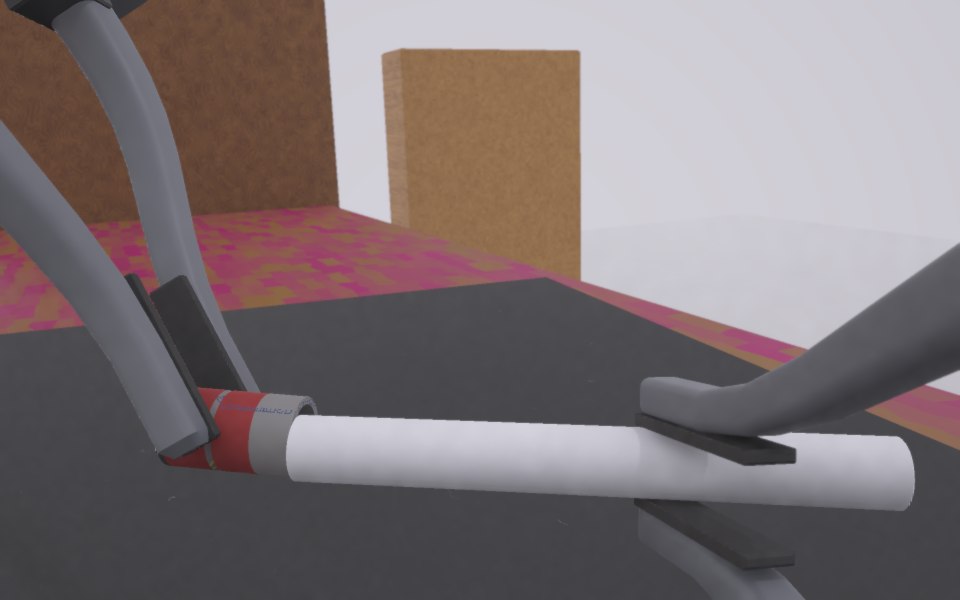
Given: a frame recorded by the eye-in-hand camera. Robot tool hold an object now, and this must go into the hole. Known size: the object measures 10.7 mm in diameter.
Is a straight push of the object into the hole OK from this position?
Not yet. Tilt the object's rear end 3 deg toward the bottom of the picture, pivoting on its tip. Shift the object 1.8 mm toward the top of the picture and 2.9 mm away from the viewer. Then guide it straight in.
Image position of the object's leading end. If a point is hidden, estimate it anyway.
[298, 448]
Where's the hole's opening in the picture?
[304, 437]
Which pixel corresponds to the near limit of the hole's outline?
[292, 435]
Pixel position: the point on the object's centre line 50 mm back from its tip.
[607, 461]
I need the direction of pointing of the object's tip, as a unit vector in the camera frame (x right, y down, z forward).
[-0.99, -0.01, 0.14]
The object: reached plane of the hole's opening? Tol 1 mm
yes
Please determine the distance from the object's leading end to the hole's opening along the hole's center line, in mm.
0.4 mm
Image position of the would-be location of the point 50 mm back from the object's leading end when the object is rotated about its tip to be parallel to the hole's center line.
[606, 476]
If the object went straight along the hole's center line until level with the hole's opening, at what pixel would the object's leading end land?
[296, 447]
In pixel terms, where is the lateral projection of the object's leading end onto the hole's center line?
[306, 437]
